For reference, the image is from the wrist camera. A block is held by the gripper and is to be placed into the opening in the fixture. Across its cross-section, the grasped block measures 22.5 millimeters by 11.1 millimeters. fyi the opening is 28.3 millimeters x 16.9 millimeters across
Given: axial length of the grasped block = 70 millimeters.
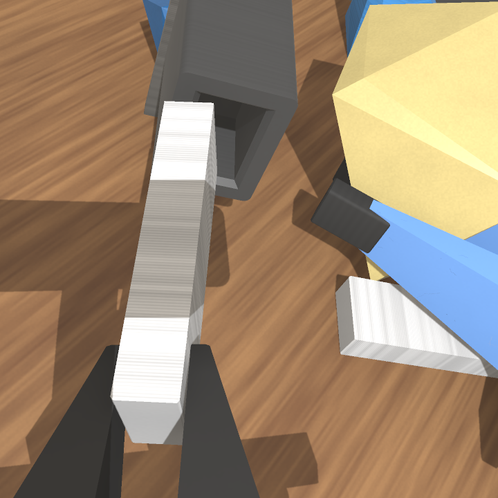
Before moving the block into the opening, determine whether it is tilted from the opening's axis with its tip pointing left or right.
Right
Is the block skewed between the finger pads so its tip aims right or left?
Right
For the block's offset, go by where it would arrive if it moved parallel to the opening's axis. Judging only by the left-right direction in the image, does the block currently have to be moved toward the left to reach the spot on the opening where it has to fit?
No
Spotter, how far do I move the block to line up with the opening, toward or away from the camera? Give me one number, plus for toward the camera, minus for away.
-10.4 mm
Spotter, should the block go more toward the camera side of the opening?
No
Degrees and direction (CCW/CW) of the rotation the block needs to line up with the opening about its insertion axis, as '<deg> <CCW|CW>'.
17 CW
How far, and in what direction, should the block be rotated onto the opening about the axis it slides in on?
17 degrees clockwise
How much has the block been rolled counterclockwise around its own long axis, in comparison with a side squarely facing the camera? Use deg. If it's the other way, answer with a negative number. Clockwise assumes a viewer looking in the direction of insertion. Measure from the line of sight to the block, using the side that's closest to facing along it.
9
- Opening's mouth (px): [218, 144]
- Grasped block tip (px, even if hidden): [192, 137]
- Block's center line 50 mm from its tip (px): [167, 322]
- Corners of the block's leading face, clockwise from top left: [166, 101], [212, 103], [215, 168], [175, 167]
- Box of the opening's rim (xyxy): [175, 97, 267, 184]
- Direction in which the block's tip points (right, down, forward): [0.05, -0.82, 0.57]
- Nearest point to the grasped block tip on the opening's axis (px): [217, 168]
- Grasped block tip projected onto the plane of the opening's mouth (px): [194, 113]
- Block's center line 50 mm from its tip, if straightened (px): [177, 324]
